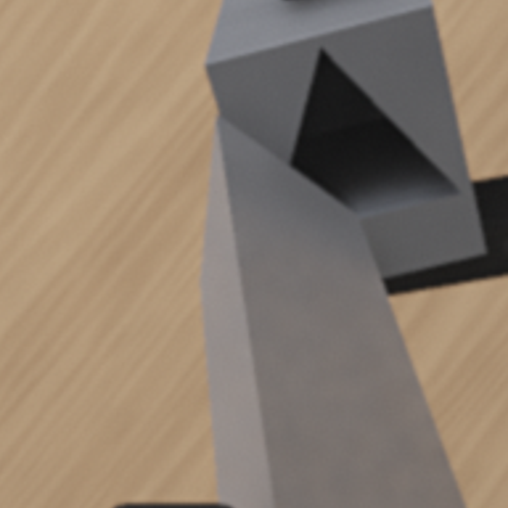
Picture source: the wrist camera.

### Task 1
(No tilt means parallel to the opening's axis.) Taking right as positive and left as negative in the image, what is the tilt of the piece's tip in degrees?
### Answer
-6°
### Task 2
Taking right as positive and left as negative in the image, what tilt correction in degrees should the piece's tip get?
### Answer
6°
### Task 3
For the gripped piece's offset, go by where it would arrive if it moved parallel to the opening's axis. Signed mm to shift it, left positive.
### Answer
-11 mm
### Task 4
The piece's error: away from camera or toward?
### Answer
Away from the camera.
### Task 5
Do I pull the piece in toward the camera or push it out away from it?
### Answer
Pull it in toward the camera, 5 mm.
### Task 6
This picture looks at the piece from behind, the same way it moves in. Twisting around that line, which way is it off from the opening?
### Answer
Counterclockwise.
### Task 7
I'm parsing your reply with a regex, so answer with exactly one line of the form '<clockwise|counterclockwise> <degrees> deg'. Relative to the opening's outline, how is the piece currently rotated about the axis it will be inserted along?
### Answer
counterclockwise 7 deg
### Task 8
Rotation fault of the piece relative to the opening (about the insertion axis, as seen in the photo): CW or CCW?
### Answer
CCW
